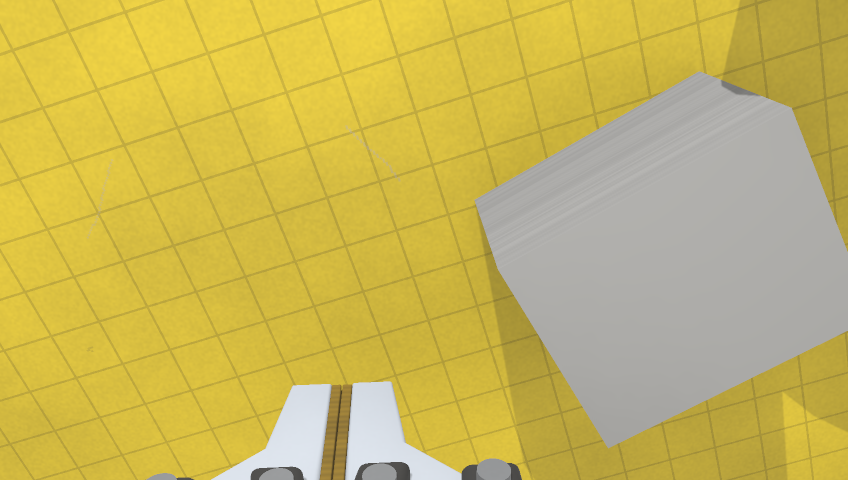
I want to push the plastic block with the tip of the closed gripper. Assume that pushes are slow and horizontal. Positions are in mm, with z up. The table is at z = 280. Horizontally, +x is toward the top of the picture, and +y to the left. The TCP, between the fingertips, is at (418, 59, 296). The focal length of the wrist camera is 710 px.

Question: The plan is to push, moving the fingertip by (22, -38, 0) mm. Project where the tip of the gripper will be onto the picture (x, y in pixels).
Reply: (572, 305)

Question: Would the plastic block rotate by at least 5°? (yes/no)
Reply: no

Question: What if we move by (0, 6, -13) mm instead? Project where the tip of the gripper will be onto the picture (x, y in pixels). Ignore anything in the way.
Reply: (316, 384)
